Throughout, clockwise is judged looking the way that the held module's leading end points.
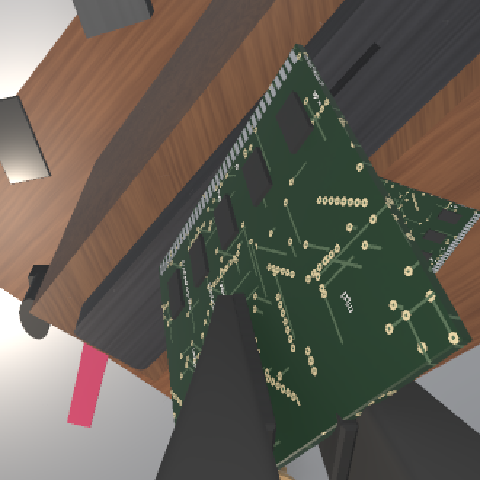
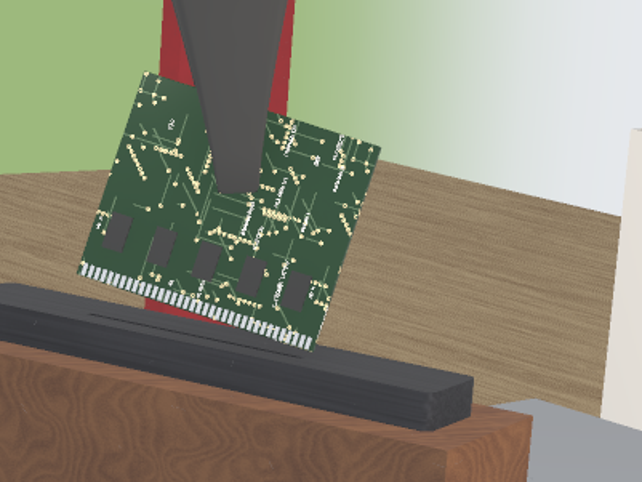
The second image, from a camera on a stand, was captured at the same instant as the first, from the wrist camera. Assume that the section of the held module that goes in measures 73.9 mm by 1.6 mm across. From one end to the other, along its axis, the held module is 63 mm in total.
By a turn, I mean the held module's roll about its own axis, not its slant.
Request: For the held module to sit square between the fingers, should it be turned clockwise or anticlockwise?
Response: Anticlockwise
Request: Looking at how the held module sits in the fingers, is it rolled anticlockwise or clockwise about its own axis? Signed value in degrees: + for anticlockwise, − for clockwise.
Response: -22
